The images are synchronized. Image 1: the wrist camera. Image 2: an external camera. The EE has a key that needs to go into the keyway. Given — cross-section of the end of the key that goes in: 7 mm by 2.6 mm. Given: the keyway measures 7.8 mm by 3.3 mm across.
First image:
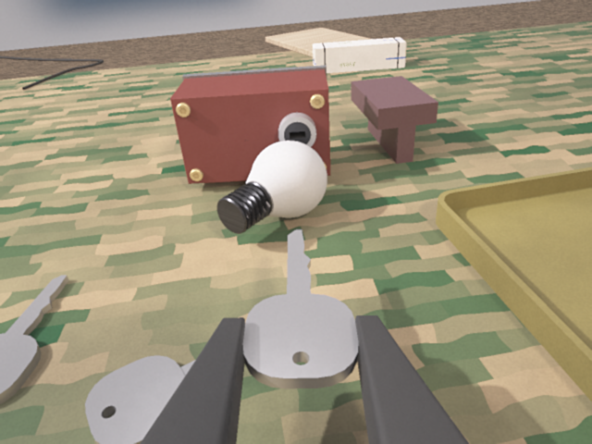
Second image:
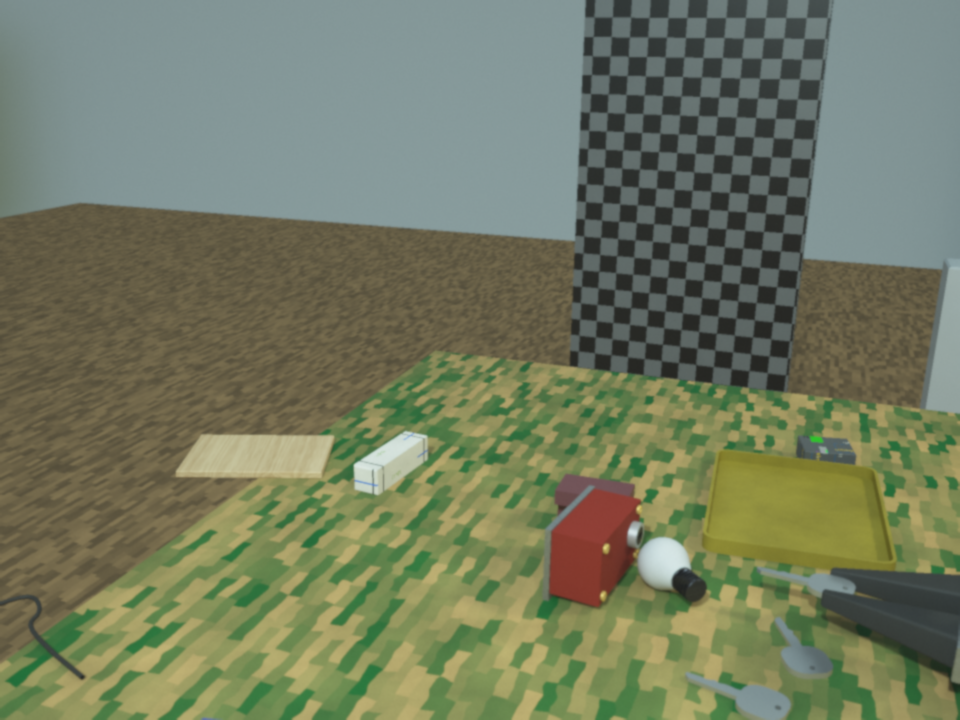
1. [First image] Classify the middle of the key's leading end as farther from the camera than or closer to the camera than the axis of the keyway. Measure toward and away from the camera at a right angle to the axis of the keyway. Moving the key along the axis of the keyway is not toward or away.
farther

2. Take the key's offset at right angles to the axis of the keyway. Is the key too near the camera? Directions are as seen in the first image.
No

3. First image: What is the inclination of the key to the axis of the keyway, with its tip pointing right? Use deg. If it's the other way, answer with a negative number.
0
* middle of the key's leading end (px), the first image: [298, 233]
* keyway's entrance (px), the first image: [297, 134]
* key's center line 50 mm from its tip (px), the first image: [300, 350]
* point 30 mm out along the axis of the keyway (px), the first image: [298, 161]
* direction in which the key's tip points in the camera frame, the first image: [-0.01, -0.54, 0.84]
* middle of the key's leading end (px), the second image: [757, 569]
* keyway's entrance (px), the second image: [639, 535]
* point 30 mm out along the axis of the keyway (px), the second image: [682, 546]
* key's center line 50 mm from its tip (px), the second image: [838, 589]
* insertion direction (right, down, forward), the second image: [-0.88, -0.15, 0.45]
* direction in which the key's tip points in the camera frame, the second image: [-0.88, -0.15, 0.45]
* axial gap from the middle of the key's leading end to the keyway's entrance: 79.8 mm
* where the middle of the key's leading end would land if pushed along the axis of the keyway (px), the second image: [639, 539]
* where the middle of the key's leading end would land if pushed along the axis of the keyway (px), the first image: [296, 140]
